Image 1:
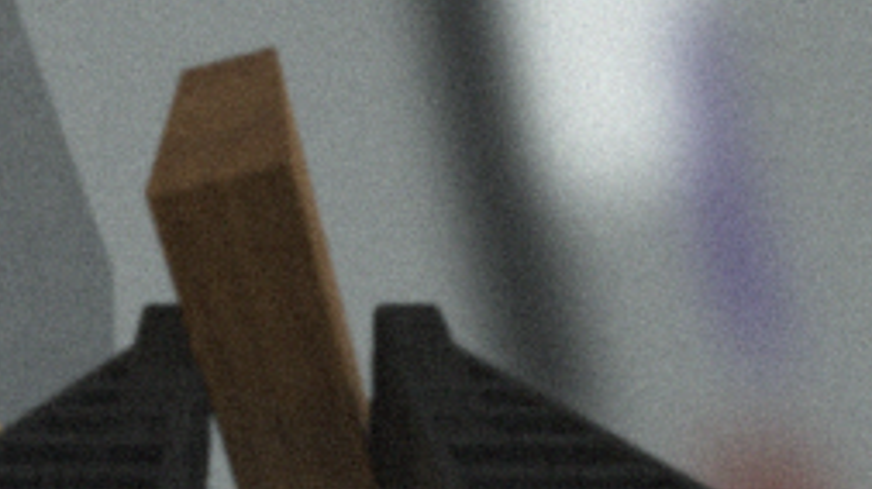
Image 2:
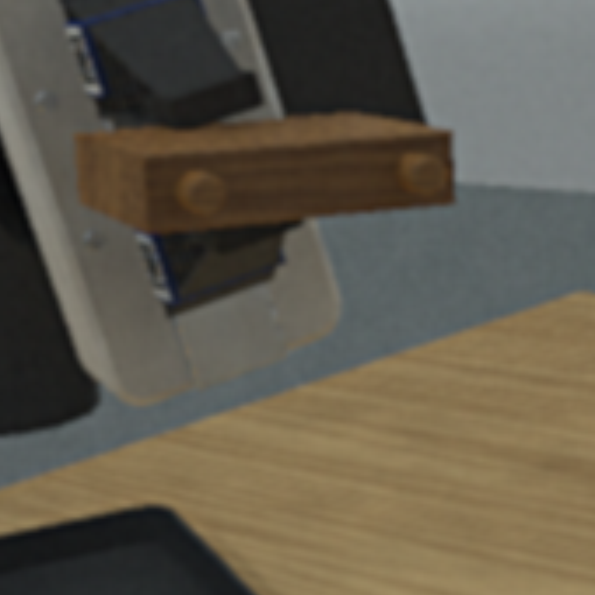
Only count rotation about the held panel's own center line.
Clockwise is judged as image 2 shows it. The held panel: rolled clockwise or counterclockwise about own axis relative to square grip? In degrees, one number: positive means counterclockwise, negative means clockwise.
-15
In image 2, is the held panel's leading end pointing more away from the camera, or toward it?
Toward
